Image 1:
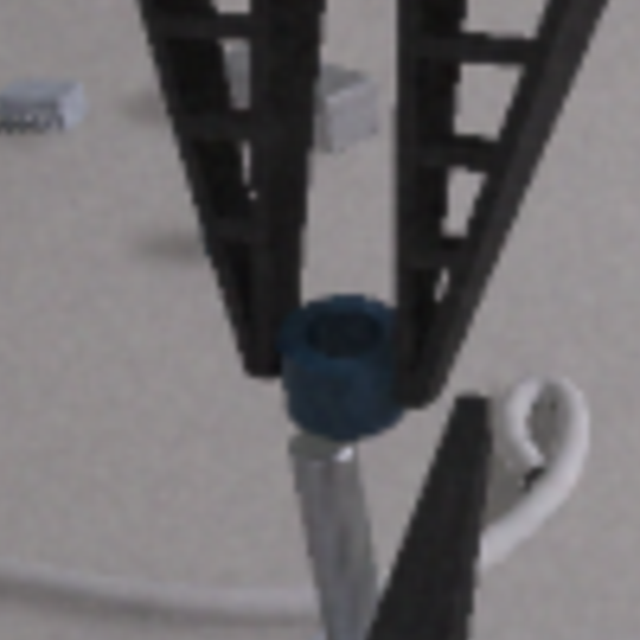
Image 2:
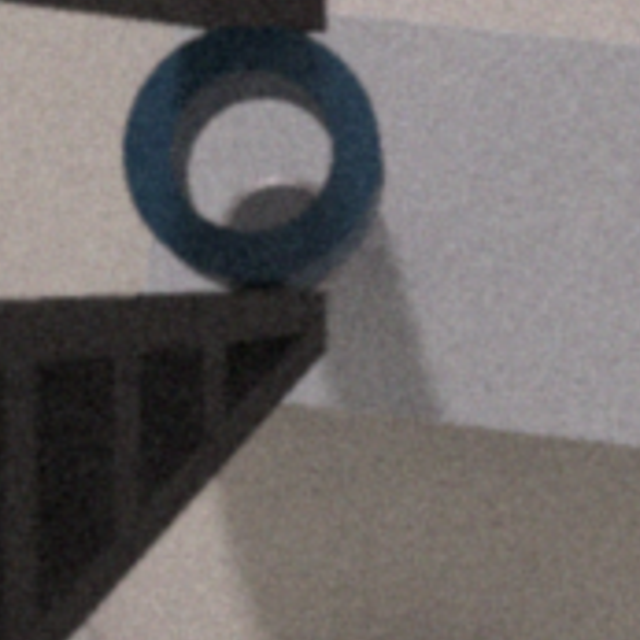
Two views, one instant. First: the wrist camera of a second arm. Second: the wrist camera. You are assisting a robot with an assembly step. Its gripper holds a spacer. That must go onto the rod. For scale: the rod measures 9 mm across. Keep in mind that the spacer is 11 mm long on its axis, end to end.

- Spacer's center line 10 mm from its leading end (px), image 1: [344, 337]
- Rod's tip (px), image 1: [321, 440]
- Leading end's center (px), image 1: [347, 400]
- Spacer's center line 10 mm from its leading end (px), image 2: [251, 152]
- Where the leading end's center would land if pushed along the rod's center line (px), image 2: [274, 176]
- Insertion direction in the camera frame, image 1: [0.03, 0.86, 0.51]
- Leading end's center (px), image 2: [263, 173]
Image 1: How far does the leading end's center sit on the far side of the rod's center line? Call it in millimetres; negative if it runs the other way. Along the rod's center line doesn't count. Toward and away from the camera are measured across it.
-2
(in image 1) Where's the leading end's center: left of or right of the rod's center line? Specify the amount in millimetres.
Right, 4 mm
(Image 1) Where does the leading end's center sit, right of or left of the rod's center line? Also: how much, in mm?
Right, 4 mm
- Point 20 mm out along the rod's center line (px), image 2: [247, 243]
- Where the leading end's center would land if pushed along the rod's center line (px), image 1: [354, 444]
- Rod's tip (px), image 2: [281, 241]
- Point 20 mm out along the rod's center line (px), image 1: [300, 310]
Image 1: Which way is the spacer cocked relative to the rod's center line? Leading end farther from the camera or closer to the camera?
Farther
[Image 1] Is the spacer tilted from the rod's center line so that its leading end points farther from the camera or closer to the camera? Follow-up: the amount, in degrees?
Farther, 5°
